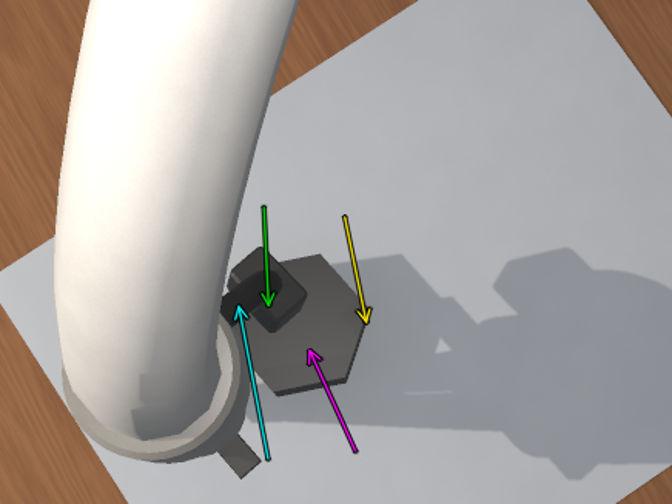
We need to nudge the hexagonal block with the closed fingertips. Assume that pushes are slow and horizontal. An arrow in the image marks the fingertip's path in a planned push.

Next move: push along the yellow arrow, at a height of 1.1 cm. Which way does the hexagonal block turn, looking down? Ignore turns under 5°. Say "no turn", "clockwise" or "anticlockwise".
clockwise
